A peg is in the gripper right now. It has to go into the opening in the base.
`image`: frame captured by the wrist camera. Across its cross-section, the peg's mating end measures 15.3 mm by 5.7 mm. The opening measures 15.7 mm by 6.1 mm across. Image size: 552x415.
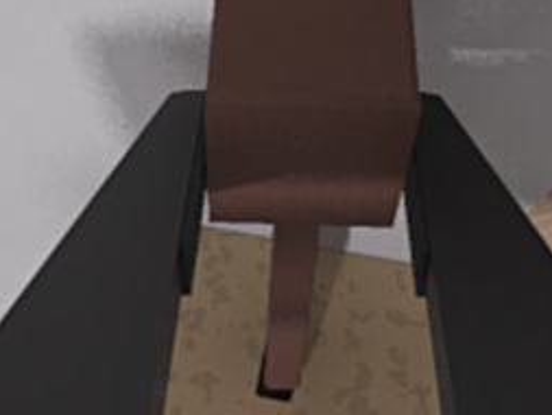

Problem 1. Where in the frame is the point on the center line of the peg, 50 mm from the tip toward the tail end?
(297, 188)

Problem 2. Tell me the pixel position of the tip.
(283, 340)

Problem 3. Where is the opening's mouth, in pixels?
(282, 351)

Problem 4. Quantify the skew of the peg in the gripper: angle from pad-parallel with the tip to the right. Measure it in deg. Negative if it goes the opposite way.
-3

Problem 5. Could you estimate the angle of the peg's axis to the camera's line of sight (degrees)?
21 degrees

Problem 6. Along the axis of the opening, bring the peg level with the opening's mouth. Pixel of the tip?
(283, 344)

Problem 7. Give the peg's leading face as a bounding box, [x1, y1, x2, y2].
[264, 294, 301, 389]

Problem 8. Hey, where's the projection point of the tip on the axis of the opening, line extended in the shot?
(282, 347)

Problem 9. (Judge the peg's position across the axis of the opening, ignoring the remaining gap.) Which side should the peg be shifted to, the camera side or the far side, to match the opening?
The camera side, 1 mm.

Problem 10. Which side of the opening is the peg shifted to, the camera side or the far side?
The far side, 1 mm.

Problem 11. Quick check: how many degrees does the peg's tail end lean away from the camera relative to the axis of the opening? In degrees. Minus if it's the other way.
-2

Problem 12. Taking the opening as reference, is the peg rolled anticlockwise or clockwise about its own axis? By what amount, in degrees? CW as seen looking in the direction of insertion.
Anticlockwise, 10 degrees

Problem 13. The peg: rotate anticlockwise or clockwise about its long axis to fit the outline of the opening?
Clockwise

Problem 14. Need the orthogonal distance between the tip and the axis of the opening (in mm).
1 mm
